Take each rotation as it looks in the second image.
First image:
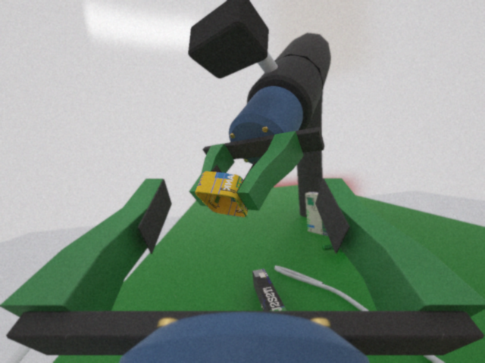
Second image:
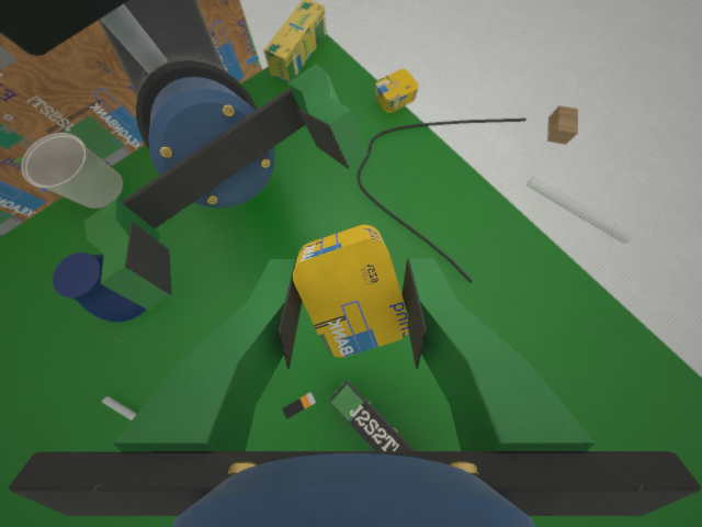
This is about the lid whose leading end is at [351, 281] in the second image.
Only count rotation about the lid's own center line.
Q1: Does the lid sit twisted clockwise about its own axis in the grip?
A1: no
